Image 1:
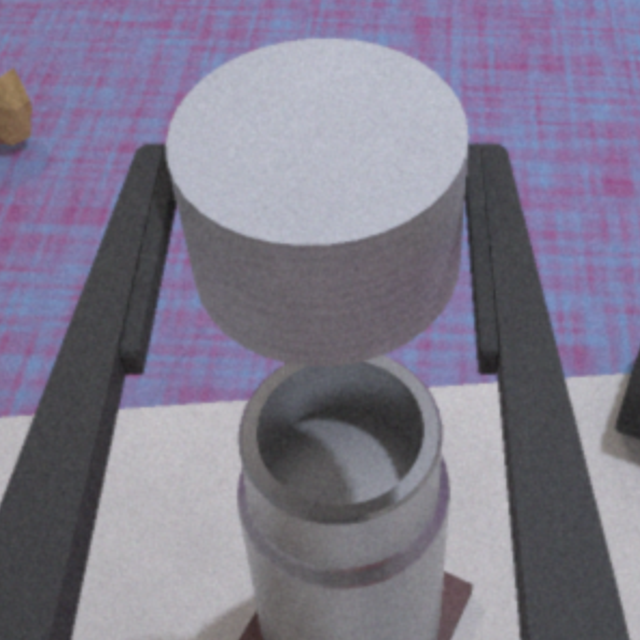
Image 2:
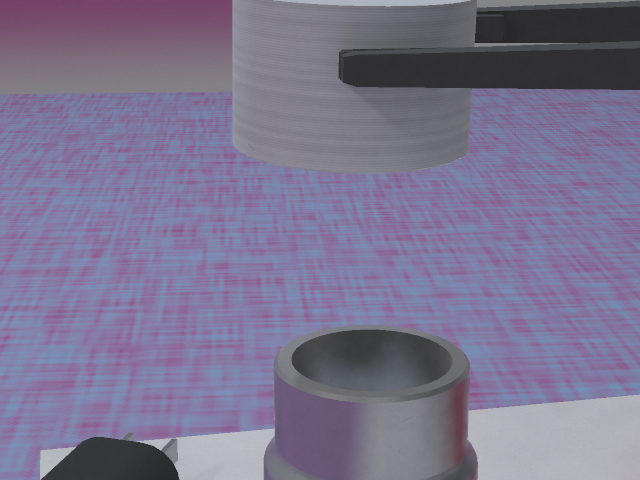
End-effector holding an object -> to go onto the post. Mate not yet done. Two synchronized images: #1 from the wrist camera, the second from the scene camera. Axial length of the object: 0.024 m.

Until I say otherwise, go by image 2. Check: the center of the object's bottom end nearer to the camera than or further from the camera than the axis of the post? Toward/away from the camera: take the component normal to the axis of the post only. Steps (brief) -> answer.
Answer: Image 2: bottom at (350, 144), post at (371, 358)
Image 1: bottom at (327, 256), post at (340, 427)
Let g be the gap along the axis, d the offset away from image 2's camera, and s the offset to the right in image 2
s ≈ -3.9 mm
In image 2 it looks 34.1 mm out along the axis: 0.92 g + 0.38 d = 34.1
In image 1 it looks -0.5 mm across the axis (right is positive): 0.97 d - 0.23 s = -0.5
Solving: g = 37.7 mm, d = -1.4 mm
So: nearer
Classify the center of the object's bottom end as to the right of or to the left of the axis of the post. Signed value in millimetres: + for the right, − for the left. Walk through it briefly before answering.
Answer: Bottom at (350, 144), post at (371, 358)
Gap along the axis ≈ 37.5 mm
Pushed straight on, it lands at (348, 361)
Its miss has a component of 23.1 px to the left
Scale that way ≈ 5.88 px/mm
Offset = 23.1 / 5.88 = 3.9 mm
So: -3.9
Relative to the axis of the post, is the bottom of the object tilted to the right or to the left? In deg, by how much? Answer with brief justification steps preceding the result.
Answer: Bottom at (350, 144)
20 mm back along its center line: (354, 19)
If it were straight, that would be at (350, 19)
The difference has a component of 3.1 px to the right
At about 6.43 px/mm, that's 3.1 / 6.43 = 0.5 mm
Its top leans asin(0.5 / 20) = 1° that way, so its bottom points to the left
So: 1° left
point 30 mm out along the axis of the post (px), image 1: (334, 312)
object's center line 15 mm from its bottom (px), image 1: (321, 182)
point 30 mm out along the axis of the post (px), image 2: (373, 187)
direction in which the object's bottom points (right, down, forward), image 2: [-0.02, 0.95, 0.30]
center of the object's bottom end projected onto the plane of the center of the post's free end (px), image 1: (336, 406)
